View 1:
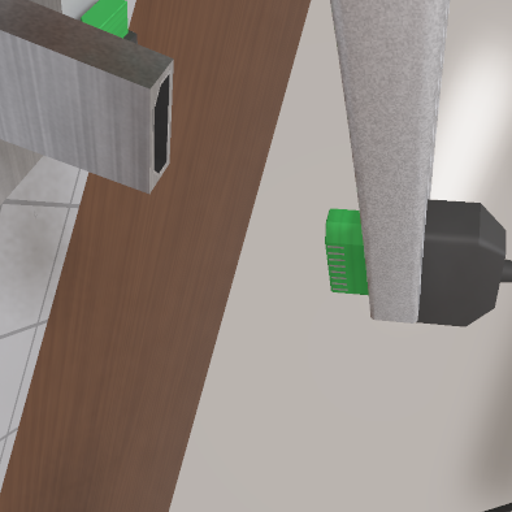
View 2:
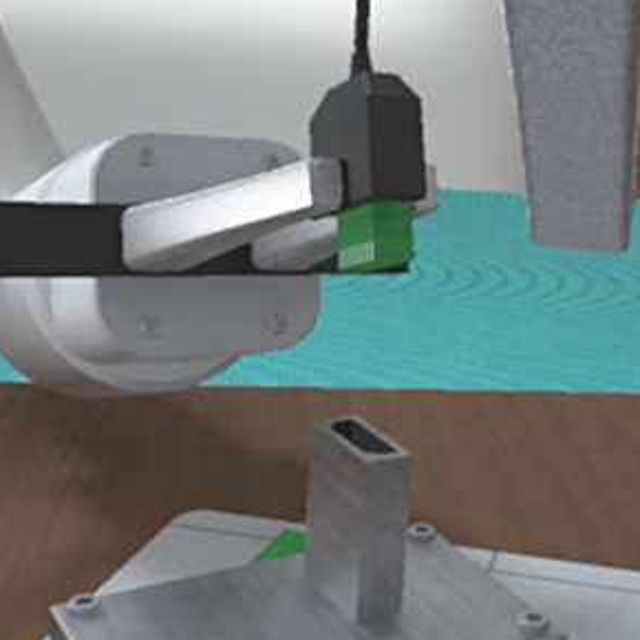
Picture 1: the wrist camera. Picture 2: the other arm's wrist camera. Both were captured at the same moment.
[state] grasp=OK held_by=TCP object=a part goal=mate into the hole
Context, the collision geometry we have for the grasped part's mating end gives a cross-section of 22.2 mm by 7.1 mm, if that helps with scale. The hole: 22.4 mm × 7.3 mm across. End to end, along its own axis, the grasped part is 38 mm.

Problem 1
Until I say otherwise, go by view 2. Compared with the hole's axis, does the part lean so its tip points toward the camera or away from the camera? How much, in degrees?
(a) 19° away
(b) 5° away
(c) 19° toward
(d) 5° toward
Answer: c
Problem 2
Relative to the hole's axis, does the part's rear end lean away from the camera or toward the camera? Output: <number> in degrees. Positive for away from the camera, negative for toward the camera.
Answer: 19
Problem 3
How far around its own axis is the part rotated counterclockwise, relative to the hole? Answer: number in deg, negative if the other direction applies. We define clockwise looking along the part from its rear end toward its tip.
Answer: 0
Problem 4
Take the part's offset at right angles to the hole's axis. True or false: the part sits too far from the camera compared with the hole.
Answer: False
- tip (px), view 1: [330, 257]
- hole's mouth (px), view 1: [160, 130]
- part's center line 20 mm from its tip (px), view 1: [418, 264]
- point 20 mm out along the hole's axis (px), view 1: [254, 166]
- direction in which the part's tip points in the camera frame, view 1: [-0.99, -0.09, 0.09]
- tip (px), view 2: [372, 266]
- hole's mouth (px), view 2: [360, 437]
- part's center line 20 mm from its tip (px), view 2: [366, 168]
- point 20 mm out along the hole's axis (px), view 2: [366, 349]
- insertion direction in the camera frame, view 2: [-0.09, 0.98, 0.20]
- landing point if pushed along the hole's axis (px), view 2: [360, 459]
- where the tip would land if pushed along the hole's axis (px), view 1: [148, 189]
